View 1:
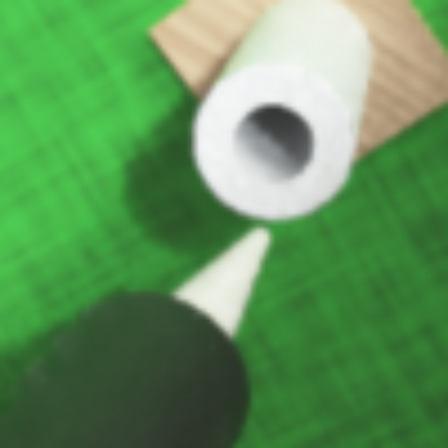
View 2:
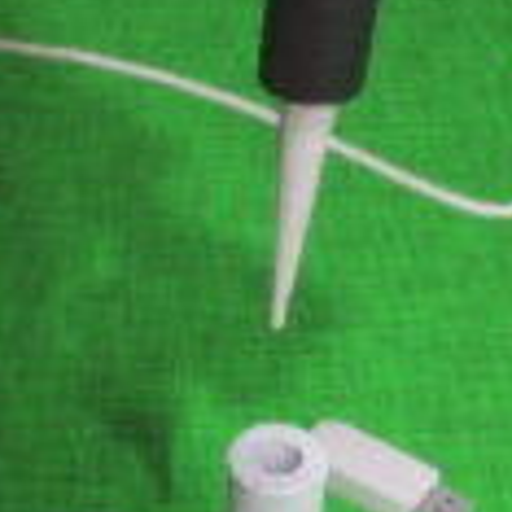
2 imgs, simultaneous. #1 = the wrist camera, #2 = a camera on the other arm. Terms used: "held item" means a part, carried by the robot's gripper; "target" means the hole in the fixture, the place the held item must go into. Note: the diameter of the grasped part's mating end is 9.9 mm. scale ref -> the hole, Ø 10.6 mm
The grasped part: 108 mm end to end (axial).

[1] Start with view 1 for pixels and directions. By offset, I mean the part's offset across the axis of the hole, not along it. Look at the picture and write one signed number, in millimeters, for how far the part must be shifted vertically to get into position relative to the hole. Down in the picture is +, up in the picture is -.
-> -2.3 mm

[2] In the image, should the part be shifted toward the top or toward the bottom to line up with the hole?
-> Toward the top

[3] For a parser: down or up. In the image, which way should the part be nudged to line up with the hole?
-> up

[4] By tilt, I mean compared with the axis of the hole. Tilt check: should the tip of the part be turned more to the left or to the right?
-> left

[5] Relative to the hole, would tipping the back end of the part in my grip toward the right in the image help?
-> Yes

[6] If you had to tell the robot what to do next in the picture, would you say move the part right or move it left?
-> I'd say move it left.

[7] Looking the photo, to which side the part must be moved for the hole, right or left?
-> Left

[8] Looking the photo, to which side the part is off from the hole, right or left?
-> Right
